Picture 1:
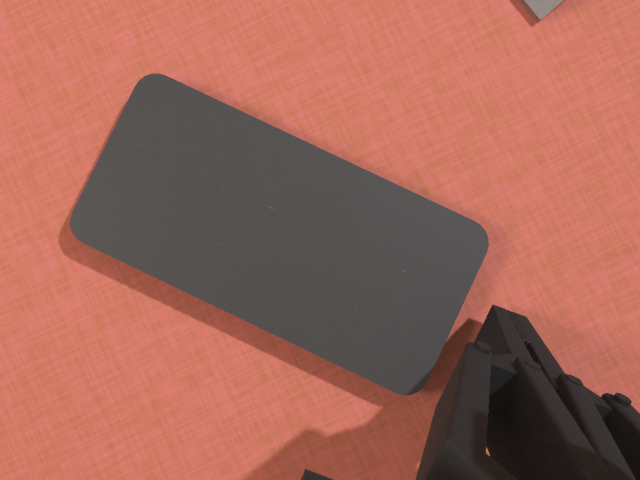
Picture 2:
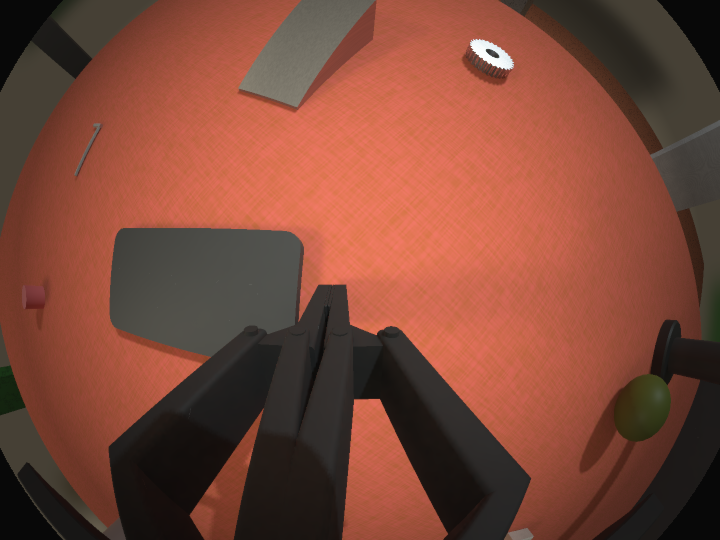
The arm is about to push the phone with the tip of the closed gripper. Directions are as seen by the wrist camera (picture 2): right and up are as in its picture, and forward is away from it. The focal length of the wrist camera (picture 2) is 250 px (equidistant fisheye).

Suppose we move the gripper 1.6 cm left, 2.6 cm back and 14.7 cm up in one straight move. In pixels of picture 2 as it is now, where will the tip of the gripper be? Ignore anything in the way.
[308, 42]

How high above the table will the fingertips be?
4.1 cm

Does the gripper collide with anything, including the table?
No

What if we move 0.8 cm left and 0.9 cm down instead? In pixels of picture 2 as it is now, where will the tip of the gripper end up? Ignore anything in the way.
[317, 322]

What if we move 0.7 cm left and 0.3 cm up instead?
[319, 298]

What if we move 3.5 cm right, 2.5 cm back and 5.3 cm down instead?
[406, 422]

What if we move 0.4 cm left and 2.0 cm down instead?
[325, 342]
